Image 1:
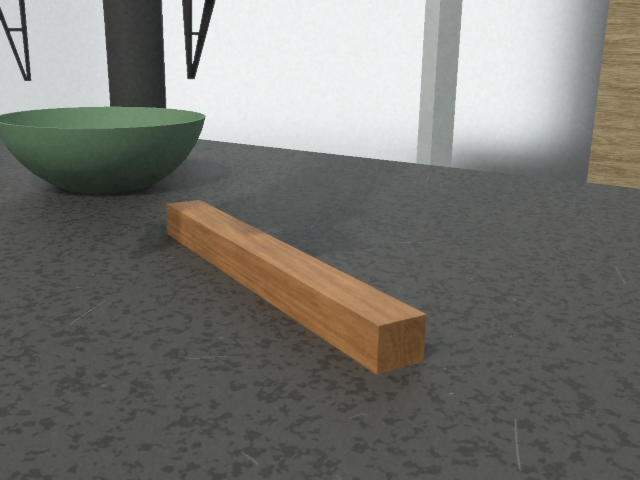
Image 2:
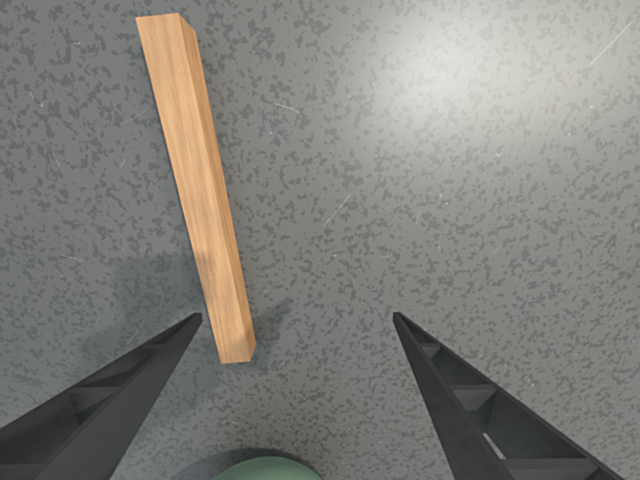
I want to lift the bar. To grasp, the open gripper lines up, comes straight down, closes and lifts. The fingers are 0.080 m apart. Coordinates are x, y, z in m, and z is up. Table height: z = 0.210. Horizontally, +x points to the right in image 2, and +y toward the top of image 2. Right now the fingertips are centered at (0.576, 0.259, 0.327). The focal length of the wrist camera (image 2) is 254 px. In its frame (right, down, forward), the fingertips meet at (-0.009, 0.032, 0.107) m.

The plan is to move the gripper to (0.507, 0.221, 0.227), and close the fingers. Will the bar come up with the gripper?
Yes
